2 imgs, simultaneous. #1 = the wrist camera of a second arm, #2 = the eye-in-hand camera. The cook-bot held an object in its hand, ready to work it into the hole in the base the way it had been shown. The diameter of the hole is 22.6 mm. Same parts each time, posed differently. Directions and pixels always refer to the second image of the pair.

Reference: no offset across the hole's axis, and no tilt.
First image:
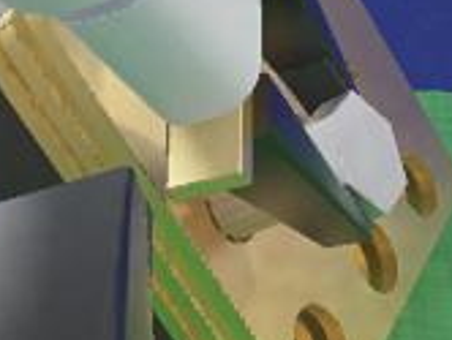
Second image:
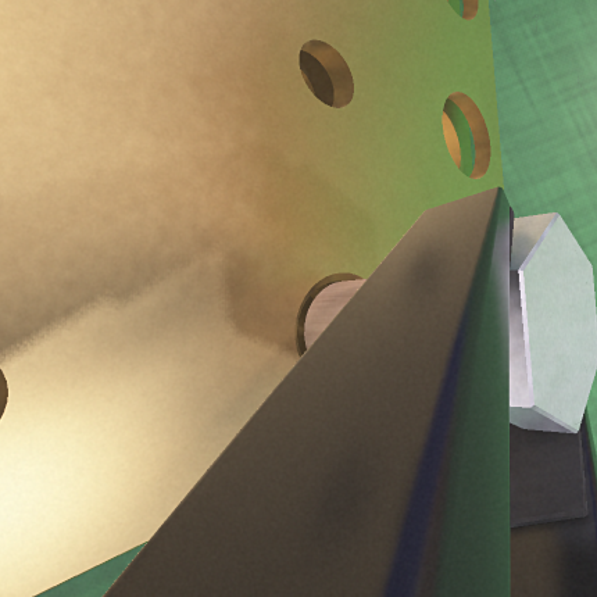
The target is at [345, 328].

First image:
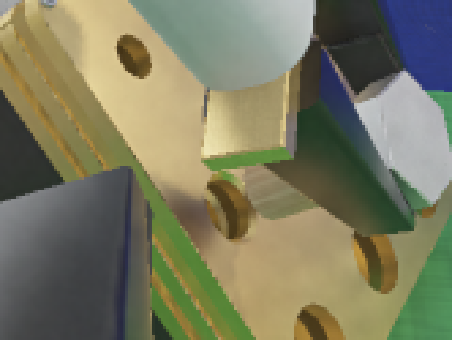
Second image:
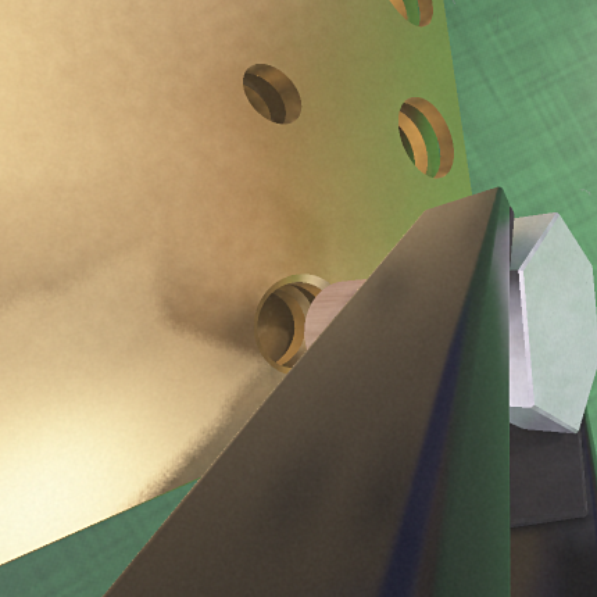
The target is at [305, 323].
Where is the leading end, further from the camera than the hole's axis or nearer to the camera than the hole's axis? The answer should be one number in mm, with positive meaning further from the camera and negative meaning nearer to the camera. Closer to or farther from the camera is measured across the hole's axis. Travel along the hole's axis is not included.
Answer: -2.3

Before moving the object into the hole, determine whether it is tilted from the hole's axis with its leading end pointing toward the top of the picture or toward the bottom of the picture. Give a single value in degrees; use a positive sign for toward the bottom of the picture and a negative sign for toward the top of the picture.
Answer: -3
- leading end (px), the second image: [346, 328]

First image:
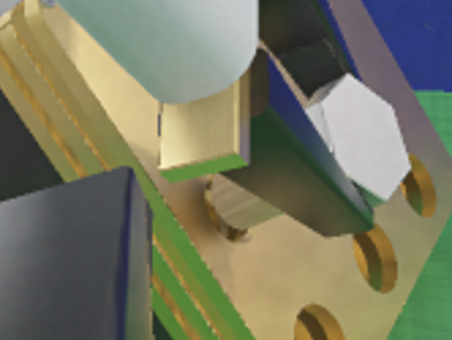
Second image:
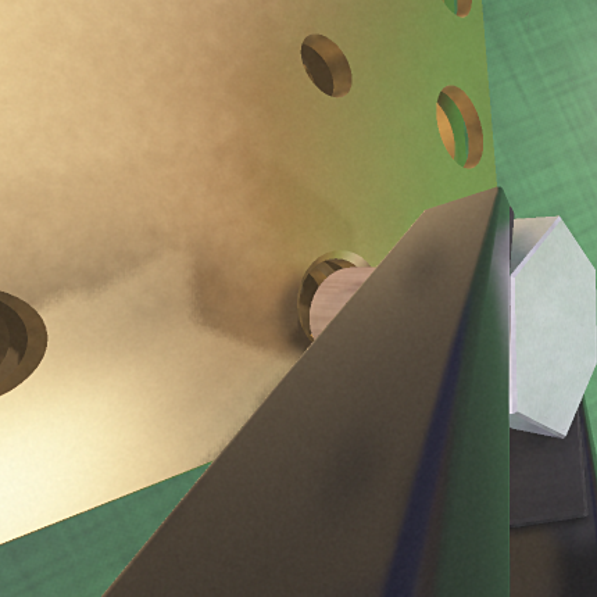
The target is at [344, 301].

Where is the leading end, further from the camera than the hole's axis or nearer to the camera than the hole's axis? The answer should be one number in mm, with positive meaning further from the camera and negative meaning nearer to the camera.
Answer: -3.1

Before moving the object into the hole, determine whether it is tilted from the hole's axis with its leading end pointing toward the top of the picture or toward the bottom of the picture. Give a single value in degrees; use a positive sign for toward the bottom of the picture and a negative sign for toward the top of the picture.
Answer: -4
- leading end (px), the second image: [351, 313]

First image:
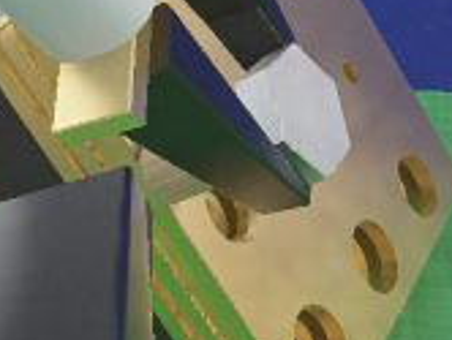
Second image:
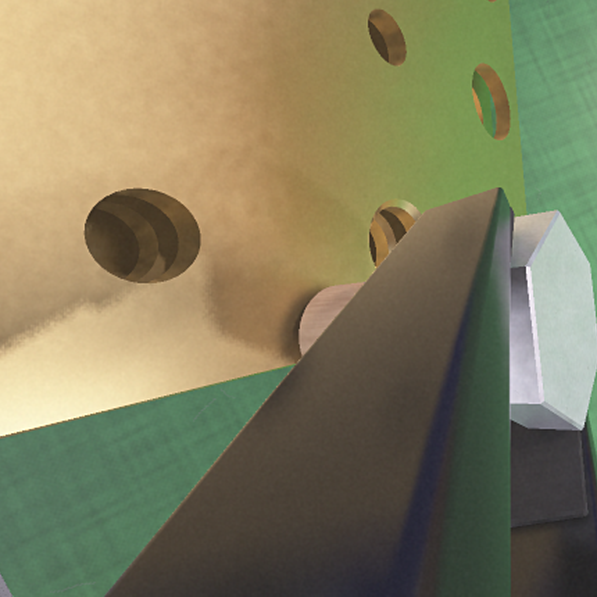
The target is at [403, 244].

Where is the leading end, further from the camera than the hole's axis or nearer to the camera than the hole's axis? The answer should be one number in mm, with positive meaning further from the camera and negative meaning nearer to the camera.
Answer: -26.6

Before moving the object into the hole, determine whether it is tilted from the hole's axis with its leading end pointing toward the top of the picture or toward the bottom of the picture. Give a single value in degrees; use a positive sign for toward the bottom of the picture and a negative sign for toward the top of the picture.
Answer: +1
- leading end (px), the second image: [340, 332]

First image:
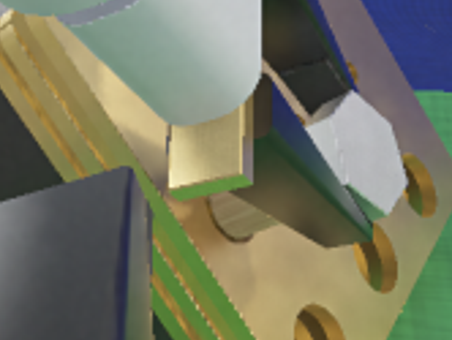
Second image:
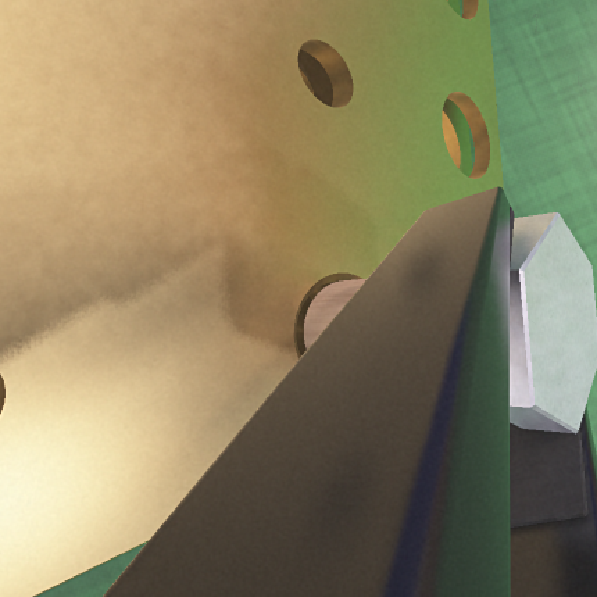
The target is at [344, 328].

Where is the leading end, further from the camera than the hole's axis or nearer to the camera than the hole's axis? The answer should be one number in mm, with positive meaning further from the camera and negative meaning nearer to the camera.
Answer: 0.0

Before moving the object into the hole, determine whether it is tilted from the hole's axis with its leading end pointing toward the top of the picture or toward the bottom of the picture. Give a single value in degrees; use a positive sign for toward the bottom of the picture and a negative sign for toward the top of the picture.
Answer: 0
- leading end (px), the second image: [345, 327]
